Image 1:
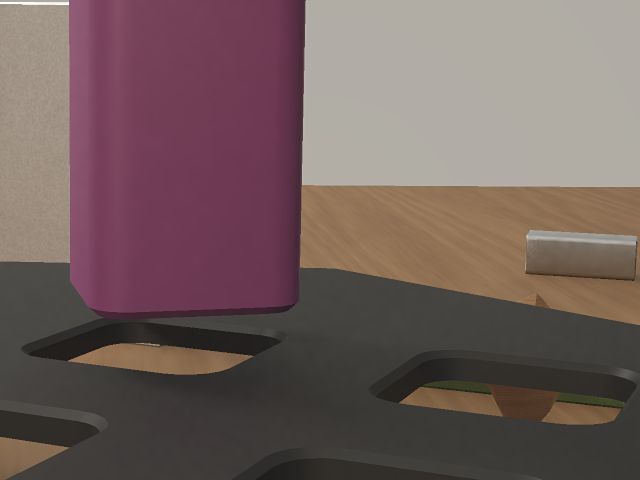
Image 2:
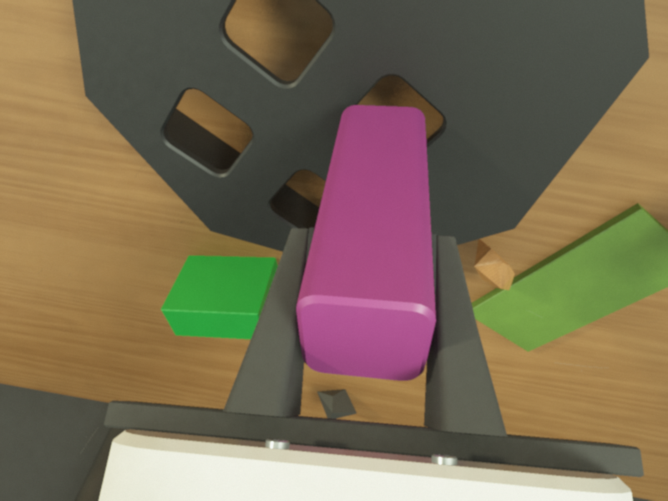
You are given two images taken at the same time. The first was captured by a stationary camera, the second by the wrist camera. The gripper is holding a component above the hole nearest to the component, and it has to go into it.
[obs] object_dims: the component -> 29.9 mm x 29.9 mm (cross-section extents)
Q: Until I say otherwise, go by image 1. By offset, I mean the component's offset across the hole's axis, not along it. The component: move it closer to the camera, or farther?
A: Farther
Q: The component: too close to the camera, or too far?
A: Too close
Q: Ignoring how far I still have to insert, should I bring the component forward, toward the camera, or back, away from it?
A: I should bring it back.
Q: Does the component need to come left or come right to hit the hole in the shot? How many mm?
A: Left, 3.3 mm
